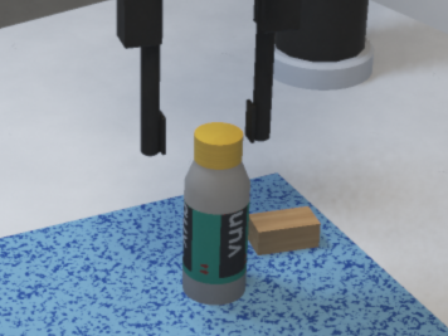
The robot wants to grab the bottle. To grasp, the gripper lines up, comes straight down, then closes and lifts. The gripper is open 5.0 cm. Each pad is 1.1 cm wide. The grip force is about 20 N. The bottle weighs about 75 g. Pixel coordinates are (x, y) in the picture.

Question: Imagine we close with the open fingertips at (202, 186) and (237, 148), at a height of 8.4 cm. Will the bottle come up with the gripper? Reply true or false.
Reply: true
